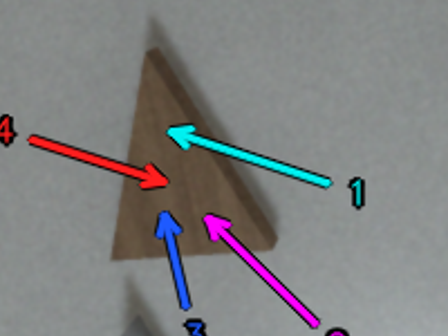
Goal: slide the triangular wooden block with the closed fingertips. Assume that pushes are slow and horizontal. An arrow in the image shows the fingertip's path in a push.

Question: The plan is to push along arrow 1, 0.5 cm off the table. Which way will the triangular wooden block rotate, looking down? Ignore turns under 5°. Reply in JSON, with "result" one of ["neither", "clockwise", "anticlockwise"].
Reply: {"result": "anticlockwise"}
